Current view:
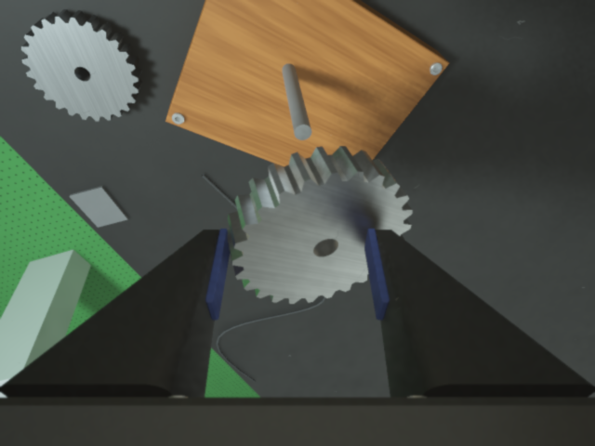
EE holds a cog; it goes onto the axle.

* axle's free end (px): (303, 132)
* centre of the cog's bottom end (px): (313, 220)
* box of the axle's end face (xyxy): [294, 124, 311, 140]
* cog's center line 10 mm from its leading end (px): (324, 244)
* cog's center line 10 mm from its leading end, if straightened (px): (318, 245)
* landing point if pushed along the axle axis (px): (296, 134)
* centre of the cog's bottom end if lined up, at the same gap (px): (322, 218)

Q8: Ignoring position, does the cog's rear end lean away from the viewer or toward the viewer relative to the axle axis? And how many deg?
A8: 2° away

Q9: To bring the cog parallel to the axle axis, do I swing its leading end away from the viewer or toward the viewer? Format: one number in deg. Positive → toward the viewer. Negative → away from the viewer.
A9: -2

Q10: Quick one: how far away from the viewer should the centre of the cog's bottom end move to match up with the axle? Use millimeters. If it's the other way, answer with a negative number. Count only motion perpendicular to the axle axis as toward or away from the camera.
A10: 0
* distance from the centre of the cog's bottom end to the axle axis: 3 mm
